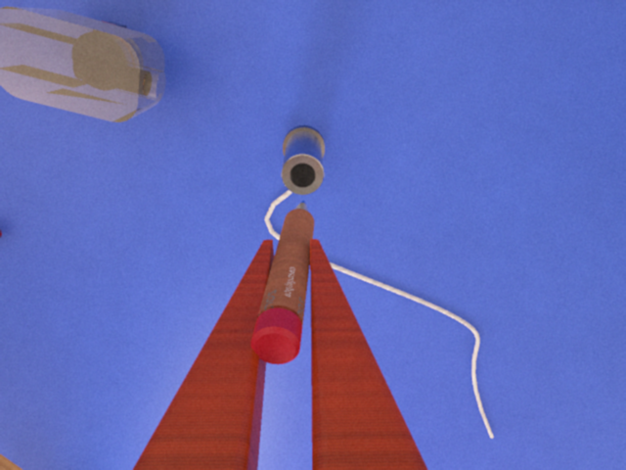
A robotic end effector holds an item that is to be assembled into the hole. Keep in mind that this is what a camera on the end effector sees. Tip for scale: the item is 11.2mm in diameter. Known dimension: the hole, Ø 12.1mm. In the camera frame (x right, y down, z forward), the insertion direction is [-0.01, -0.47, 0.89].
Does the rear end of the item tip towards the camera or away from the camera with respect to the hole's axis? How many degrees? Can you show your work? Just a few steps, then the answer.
If it were straight, the item would be seen about 23° from end-on
It's seen about 23° from end-on
Its rear end leans 23 - 23 = 0°
Answer: 0 deg

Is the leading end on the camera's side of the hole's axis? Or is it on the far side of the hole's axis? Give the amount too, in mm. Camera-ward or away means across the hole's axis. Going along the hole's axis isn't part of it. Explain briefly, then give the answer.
Leading end at (303, 201), hole at (302, 175)
Gap along the axis ≈ 26.3 mm
Pushed straight in, it lands at (304, 179)
Its miss has a component of 4.0 px away from the camera
Scale that way ≈ 2.03 px/mm
Offset = 4.0 / 2.03 = 2.0 mm
Answer: 2.0 mm to the far side

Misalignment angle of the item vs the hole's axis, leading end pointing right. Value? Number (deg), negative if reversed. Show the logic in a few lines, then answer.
Leading end at (303, 201)
50 mm back along its center line: (291, 265)
If it were straight, that would be at (301, 266)
The difference has a component of 10.6 px left
At about 3.33 px/mm, that's 10.6 / 3.33 = 3.2 mm
Its rear end leans asin(3.2 / 50) = 4° that way, so its leading end points right
Answer: +4

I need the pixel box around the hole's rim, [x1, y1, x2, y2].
[289, 163, 315, 187]

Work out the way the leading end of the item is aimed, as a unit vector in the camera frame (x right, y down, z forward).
[0.05, -0.46, 0.89]

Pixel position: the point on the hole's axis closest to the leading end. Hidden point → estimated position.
(301, 197)
